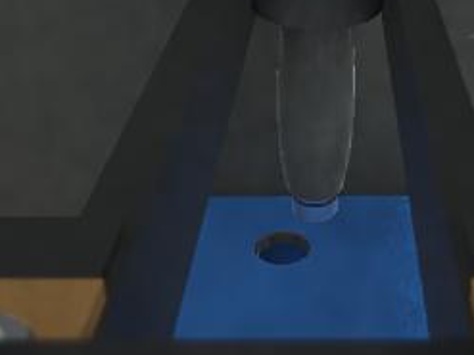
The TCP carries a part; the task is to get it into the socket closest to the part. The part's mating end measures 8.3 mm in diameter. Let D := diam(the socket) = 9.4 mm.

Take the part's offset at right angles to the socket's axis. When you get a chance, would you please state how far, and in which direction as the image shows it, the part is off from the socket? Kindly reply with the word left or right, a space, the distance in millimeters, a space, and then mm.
right 5.9 mm
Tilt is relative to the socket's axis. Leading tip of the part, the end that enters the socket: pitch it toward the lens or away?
Toward the lens
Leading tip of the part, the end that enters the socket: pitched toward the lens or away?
Away
